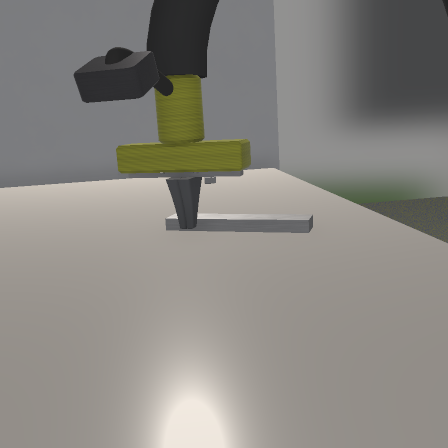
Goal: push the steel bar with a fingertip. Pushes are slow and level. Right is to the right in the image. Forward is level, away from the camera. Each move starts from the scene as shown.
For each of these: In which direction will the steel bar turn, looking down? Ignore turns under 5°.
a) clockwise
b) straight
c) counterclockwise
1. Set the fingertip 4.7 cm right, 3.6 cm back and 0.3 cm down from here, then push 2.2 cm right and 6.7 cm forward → c
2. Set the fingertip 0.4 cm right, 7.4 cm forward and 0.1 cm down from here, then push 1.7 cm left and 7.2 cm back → c
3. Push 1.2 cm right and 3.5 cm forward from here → a
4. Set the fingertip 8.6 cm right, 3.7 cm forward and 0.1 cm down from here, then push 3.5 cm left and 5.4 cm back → a
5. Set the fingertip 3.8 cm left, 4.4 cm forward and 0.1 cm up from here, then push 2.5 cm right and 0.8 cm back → b
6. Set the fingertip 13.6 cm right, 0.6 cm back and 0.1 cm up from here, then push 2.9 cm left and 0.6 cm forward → b
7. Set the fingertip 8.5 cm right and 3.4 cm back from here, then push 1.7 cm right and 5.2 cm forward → c
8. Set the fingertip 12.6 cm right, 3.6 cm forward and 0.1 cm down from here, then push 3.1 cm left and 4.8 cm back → a
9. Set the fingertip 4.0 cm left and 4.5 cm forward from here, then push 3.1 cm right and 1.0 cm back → b
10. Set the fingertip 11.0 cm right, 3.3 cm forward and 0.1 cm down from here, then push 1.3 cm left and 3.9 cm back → a
